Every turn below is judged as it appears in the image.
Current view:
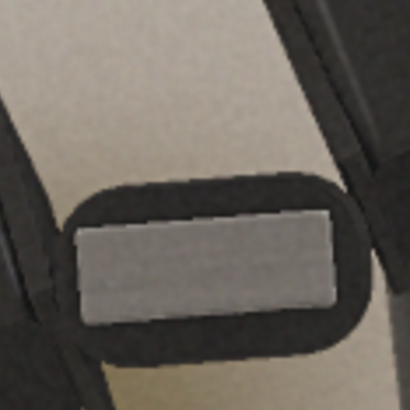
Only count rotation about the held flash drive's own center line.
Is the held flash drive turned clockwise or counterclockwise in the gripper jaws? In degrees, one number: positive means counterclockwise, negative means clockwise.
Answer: -19

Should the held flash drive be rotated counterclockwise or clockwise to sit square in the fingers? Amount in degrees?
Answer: 19 degrees counterclockwise
